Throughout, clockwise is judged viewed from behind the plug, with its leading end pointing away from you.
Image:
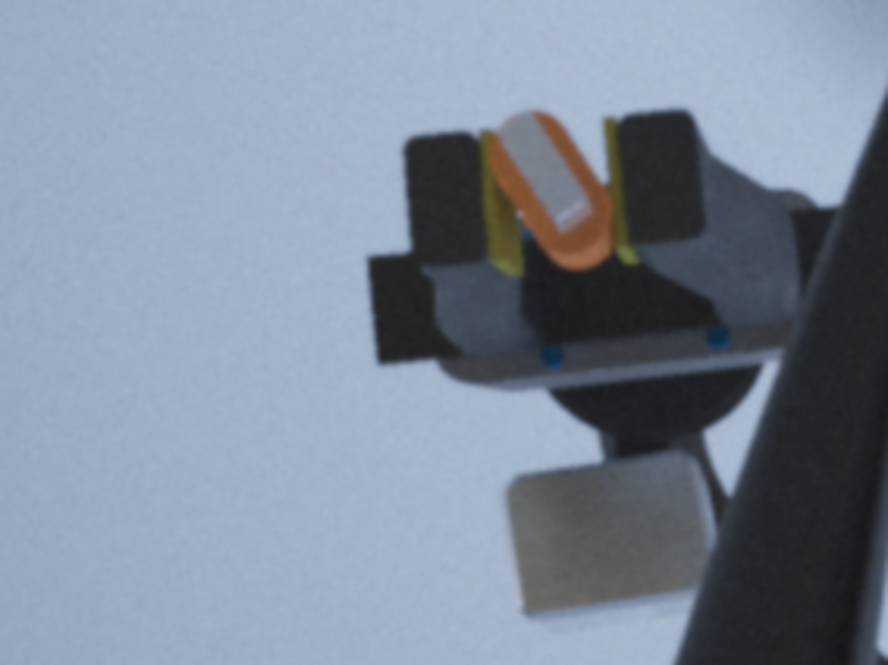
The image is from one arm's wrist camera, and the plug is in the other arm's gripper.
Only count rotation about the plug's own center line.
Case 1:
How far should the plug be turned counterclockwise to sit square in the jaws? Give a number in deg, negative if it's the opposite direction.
+28.7
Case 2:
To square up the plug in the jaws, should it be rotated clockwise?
no
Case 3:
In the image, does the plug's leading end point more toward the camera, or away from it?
toward
